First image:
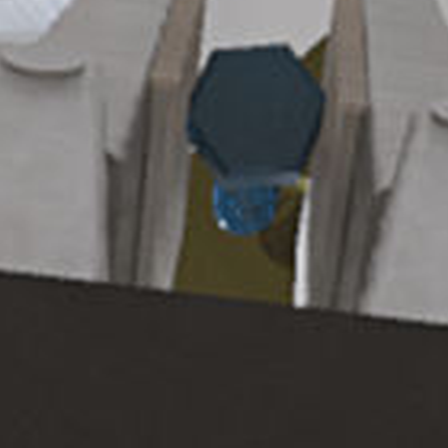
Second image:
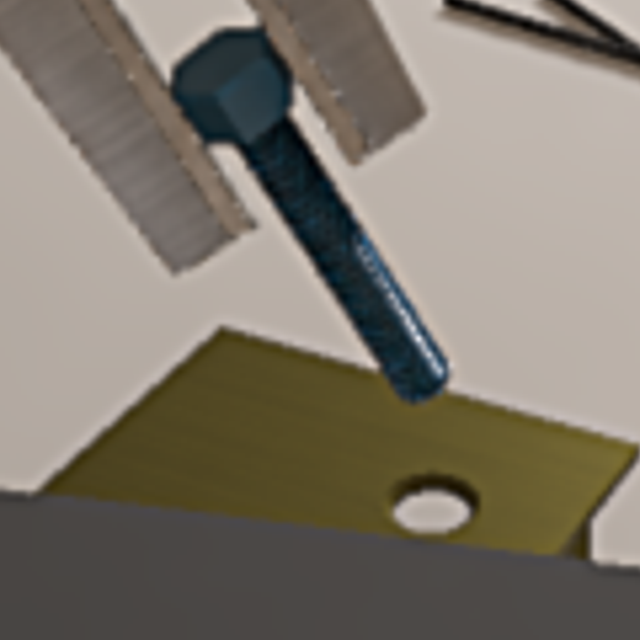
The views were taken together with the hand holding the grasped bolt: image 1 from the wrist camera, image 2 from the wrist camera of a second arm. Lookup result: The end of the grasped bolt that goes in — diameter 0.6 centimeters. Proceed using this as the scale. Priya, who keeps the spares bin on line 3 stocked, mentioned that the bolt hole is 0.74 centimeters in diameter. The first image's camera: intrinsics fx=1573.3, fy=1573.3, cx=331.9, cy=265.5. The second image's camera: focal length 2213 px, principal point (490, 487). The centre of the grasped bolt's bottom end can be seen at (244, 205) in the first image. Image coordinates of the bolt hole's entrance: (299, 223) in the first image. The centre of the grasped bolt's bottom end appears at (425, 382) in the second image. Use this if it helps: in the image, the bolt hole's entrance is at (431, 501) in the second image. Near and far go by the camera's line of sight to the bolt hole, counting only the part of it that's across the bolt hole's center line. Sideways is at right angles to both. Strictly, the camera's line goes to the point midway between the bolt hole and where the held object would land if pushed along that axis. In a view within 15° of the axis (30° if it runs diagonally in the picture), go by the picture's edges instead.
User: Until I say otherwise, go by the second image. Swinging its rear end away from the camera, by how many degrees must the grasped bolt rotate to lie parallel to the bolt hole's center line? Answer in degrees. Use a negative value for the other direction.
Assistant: 9
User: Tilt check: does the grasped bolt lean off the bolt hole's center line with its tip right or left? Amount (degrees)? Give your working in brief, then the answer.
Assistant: Tip at (425, 382)
30 mm back along its center line: (275, 151)
If it were straight, that would be at (416, 95)
The difference has a component of 141.6 px left
At about 11.62 px/mm, that's 141.6 / 11.62 = 12.2 mm
Its rear end leans asin(12.2 / 30) = 24° that way, so its tip points right
=> Right, 24°
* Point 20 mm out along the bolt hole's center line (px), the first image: (217, 182)
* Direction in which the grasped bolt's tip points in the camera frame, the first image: [-0.08, 0.13, 0.99]
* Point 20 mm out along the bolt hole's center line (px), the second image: (426, 329)
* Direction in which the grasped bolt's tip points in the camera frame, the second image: [0.41, 0.63, 0.66]
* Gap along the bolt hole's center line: 13.6 mm
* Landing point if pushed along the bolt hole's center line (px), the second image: (428, 497)
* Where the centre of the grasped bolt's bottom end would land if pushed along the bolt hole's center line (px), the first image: (298, 231)
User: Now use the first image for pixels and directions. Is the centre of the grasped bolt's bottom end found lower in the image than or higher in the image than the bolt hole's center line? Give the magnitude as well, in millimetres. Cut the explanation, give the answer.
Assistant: Lower, 0.7 mm
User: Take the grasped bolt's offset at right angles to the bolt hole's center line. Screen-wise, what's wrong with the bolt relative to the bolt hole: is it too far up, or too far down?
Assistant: It's too far down on the screen.
